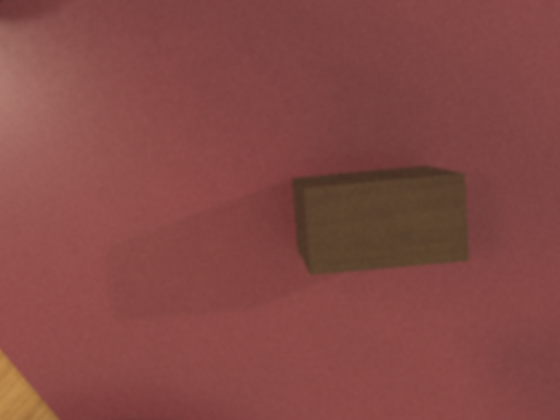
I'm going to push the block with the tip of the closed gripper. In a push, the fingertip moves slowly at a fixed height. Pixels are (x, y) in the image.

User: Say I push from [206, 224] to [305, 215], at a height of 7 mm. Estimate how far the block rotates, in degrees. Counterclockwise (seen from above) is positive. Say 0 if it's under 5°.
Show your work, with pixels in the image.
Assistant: In the image, it goes mostly right.
The center of mass is at [372, 215]. Projected to the push's height, it's at [364, 210].
The push's line passes through the center of mass.
Pushing right, through the center of mass, slides it with almost no turn.
Answer: 0
